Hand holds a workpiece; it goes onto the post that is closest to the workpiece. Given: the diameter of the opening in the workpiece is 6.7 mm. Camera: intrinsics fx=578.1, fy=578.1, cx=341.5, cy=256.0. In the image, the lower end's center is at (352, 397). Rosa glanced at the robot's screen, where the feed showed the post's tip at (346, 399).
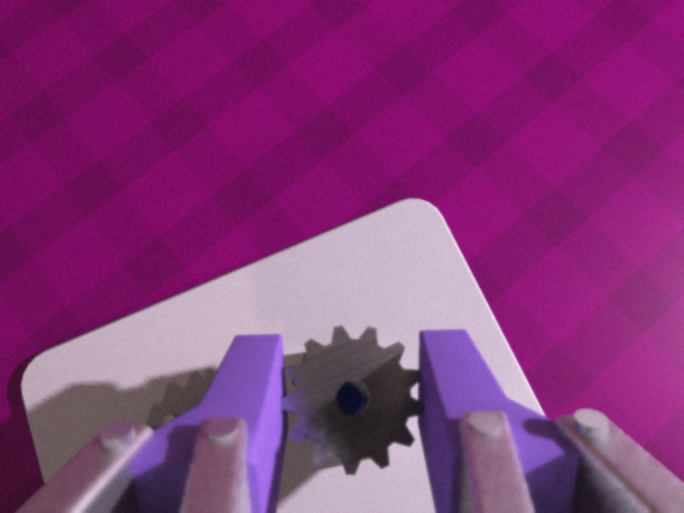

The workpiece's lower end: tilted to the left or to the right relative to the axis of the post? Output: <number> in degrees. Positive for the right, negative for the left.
-1
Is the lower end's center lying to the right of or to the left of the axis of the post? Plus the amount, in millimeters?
1.4 mm right
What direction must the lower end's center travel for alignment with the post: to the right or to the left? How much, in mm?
1.4 mm left
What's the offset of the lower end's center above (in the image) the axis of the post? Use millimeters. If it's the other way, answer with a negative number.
0.5
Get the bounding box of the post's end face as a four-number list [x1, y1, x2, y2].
[331, 383, 361, 415]
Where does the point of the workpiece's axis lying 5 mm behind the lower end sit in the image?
(352, 397)
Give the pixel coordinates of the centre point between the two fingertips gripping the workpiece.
(351, 380)
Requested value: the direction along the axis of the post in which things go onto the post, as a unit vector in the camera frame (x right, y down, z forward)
[0.04, 0.28, 0.96]
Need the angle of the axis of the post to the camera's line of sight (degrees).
3
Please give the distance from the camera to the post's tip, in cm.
12.5 cm
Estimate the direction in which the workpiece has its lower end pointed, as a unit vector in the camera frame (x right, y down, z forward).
[0.02, 0.22, 0.97]
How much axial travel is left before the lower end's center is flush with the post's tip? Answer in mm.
Hard to tell from nearly end-on: probably 0 to 8 mm. A side view would settle it.
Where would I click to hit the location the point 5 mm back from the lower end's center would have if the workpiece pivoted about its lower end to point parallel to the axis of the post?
(352, 396)
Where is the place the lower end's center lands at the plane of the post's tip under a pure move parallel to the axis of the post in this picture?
(352, 397)
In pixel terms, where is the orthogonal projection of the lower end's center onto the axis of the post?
(346, 399)
